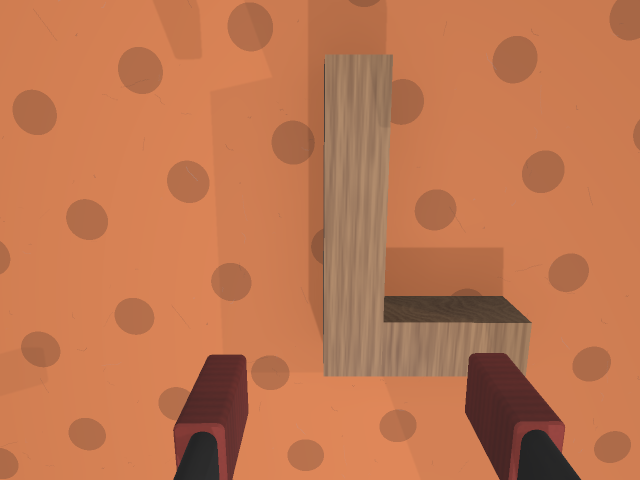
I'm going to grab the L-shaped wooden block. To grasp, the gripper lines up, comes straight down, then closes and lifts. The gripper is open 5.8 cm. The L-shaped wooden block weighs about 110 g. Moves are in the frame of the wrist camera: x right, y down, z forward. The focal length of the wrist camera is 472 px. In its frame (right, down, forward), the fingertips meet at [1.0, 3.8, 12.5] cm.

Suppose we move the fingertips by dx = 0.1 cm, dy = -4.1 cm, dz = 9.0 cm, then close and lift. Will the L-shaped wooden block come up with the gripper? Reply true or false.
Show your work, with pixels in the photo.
Open fingertips: [279, 234] and [406, 234]
Their height above the table: 2.1 cm
Way in: clear.
The fingers overlap it by 1.4 cm from their tips.
Width at the pads: 2.6 cm
Once gripped, the pads press on it head-on.
Weight: about 110 g
Center of mass: [383, 258], 1.9 cm horizontally from the middle of where it's gripped
The pads can hold that.
Answer: true

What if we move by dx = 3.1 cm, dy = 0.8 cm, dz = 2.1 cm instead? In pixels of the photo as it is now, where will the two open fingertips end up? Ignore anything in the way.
[358, 390] and [544, 389]

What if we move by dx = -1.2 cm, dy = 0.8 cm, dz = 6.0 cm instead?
[239, 358] and [387, 357]
